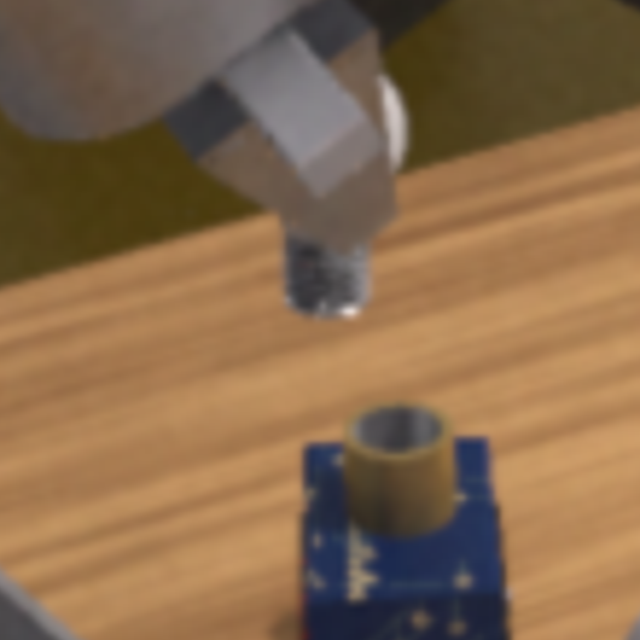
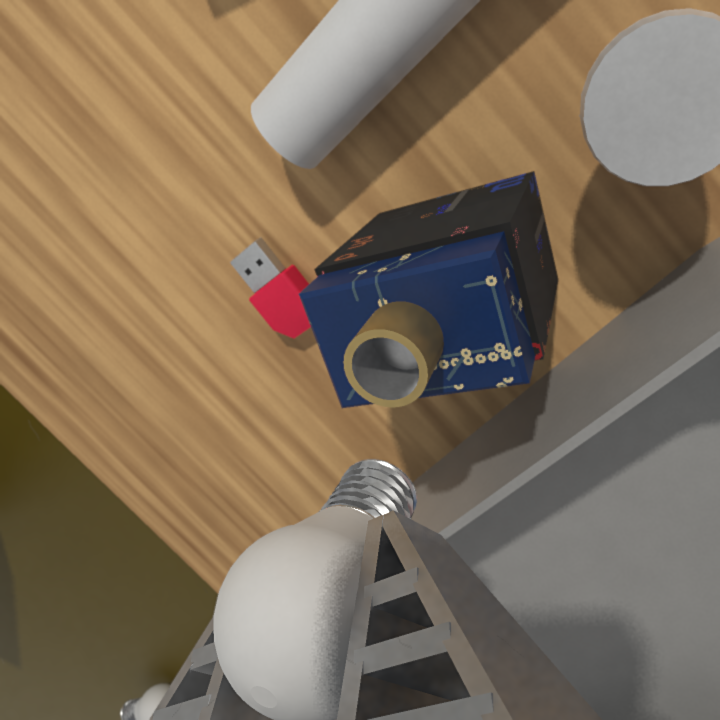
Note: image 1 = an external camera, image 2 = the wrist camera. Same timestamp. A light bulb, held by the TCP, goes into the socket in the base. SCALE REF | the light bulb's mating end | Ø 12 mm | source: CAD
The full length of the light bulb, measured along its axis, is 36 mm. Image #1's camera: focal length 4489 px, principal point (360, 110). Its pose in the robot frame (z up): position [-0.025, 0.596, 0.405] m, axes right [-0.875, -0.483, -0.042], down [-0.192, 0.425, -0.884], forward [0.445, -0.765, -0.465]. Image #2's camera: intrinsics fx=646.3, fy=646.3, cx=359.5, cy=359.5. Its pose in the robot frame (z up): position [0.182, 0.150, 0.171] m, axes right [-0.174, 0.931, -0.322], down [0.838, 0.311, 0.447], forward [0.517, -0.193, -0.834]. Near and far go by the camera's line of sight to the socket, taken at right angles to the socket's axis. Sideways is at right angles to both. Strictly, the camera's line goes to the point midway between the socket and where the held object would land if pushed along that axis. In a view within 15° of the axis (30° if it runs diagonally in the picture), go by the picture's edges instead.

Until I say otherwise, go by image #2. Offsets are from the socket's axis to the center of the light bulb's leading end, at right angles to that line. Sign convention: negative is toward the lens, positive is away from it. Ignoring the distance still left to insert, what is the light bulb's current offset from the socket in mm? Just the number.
4.0
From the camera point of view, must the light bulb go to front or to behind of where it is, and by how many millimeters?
To front, 4.0 mm
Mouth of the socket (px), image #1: (397, 429)
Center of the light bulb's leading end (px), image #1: (326, 300)
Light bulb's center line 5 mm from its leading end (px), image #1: (326, 267)
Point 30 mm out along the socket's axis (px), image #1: (389, 242)
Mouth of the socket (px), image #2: (384, 369)
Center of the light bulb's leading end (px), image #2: (380, 490)
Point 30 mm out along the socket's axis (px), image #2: (322, 468)
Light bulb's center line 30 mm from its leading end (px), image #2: (291, 649)
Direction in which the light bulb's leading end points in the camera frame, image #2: [0.36, -0.42, 0.83]
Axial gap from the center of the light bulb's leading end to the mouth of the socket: 23.6 mm
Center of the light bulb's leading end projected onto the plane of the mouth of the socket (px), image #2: (419, 409)
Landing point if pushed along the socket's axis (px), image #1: (334, 446)
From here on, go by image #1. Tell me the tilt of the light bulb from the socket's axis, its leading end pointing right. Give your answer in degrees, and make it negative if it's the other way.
-2
